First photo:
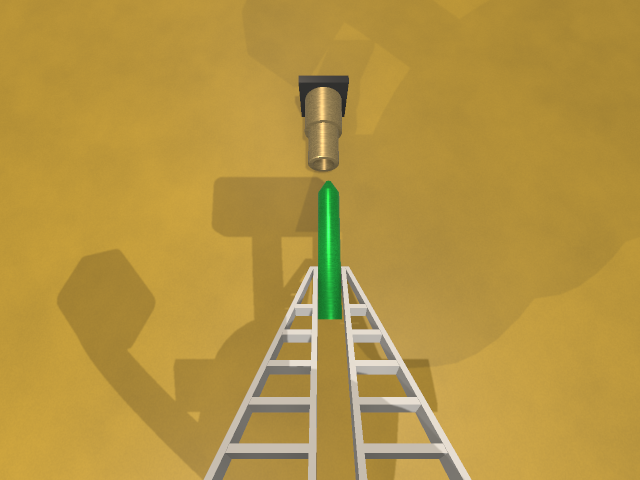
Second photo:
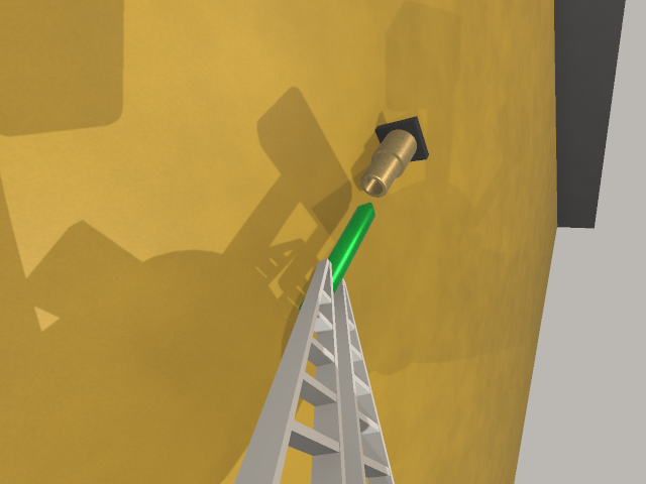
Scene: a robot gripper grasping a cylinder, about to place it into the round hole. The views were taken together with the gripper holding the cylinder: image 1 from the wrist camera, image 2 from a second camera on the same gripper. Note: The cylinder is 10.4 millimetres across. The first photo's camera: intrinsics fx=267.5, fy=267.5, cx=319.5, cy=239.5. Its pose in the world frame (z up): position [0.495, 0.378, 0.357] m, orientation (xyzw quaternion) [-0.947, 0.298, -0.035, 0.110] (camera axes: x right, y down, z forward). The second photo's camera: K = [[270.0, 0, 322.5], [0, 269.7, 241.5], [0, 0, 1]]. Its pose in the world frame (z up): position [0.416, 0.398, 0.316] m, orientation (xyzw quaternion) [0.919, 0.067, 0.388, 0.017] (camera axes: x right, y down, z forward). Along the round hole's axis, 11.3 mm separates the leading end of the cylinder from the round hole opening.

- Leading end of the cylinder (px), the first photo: (328, 182)
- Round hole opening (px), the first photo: (323, 164)
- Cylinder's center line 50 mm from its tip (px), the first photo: (329, 283)
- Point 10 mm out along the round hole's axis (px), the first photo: (323, 182)
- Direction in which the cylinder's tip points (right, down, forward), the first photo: [0.00, -0.96, 0.29]
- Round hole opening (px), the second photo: (373, 186)
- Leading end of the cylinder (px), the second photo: (370, 204)
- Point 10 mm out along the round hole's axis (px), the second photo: (364, 199)
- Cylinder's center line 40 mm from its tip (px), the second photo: (336, 265)
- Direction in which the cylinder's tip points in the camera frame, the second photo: [0.46, -0.75, 0.47]
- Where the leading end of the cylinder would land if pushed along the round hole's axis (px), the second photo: (379, 189)
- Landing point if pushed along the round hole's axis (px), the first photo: (328, 161)

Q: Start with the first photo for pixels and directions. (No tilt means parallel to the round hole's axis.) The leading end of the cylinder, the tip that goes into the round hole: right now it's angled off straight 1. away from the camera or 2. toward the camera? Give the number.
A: 1

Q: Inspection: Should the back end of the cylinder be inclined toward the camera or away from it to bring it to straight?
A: The back end should be inclined 4° away from the camera.

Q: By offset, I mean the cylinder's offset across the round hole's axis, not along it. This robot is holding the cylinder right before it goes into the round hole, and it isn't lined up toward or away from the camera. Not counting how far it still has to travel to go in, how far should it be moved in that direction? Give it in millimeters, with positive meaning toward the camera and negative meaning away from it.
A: -3.0 mm

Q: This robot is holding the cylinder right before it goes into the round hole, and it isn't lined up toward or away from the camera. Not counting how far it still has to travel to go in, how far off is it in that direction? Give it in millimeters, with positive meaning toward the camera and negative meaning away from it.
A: +3.0 mm

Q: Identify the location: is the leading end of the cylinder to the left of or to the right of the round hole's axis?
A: Right

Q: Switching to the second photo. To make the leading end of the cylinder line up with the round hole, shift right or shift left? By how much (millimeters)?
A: Left, 3.8 mm

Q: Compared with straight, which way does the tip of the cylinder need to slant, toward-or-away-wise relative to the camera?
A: Toward the camera

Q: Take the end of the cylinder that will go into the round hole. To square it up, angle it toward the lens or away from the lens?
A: Toward the lens
